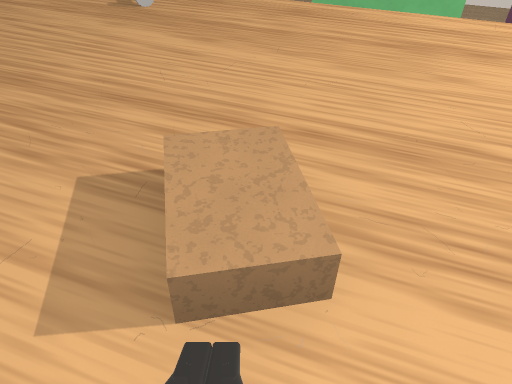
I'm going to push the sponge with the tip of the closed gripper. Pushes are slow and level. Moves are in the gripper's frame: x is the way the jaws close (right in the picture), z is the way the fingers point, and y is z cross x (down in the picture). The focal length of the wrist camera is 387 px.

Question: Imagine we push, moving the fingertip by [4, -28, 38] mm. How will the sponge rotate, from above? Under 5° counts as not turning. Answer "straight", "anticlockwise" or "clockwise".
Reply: straight
